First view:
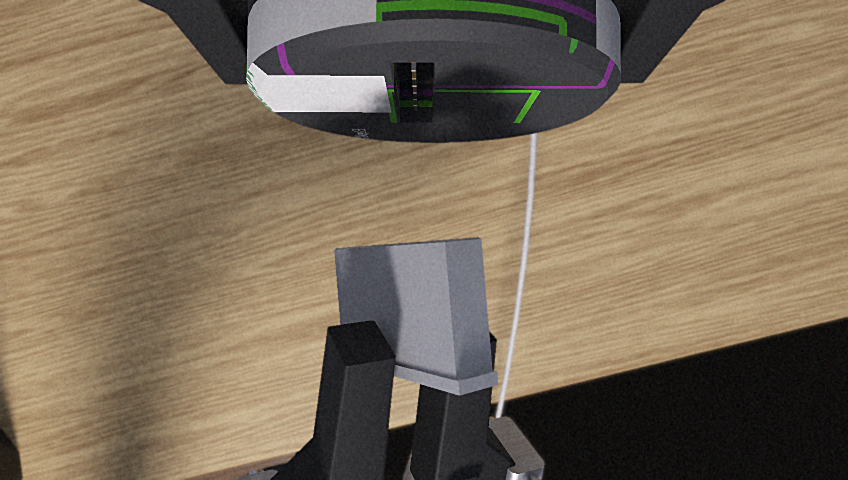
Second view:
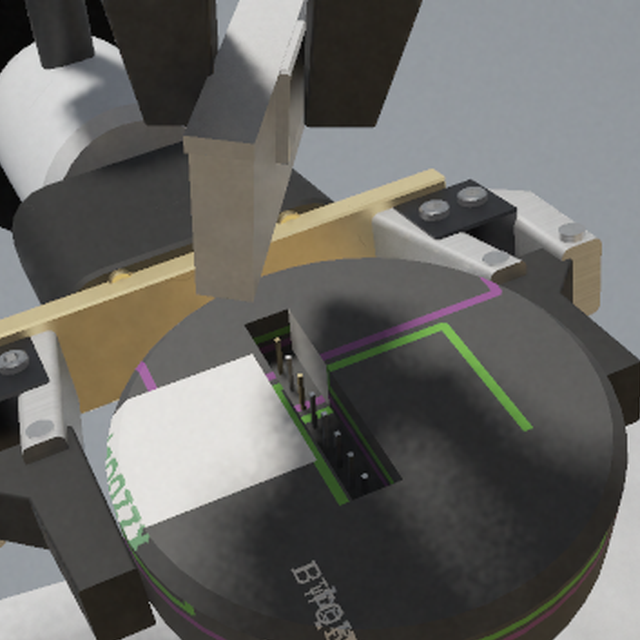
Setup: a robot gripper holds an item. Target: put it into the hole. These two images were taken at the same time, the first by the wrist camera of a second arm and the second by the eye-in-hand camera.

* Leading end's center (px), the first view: [397, 243]
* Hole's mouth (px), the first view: [414, 97]
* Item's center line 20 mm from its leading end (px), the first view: [407, 360]
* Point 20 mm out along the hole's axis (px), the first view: [413, 202]
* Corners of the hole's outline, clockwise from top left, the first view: [389, 62], [435, 62], [432, 122], [399, 122]
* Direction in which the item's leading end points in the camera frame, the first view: [-0.08, -1.00, 0.00]
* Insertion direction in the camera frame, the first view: [0.01, -1.00, 0.05]
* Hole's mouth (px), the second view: [317, 396]
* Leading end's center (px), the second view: [255, 202]
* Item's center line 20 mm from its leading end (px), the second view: [256, 56]
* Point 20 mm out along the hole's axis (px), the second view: [308, 288]
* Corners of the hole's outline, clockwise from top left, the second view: [243, 324], [288, 308], [403, 479], [352, 500]
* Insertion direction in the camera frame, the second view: [0.10, 0.65, 0.75]
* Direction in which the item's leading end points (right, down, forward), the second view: [0.00, 0.64, 0.77]
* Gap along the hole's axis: 28.1 mm
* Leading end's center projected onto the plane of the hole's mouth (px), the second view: [274, 360]
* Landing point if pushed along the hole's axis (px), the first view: [398, 81]
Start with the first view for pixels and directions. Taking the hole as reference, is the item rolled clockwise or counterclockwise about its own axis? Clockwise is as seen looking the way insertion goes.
Clockwise
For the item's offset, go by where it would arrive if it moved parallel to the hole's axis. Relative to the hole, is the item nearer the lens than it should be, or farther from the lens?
Nearer
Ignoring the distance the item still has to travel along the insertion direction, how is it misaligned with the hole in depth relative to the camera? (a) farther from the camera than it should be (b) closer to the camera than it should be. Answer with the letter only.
b
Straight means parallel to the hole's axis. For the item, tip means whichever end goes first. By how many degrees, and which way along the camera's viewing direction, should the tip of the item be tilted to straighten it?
3° away from the camera
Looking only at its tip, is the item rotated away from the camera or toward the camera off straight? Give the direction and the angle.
Toward the camera, 3°
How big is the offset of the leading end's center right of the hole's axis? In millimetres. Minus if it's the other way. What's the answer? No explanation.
-2.8
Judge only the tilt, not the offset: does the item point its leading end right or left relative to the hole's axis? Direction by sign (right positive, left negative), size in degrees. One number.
-5
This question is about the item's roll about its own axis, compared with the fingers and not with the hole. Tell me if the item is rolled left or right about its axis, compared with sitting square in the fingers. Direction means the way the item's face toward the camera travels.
Right
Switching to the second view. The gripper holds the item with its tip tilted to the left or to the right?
The tip is tilted to the left.
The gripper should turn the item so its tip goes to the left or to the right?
So the tip goes to the right.
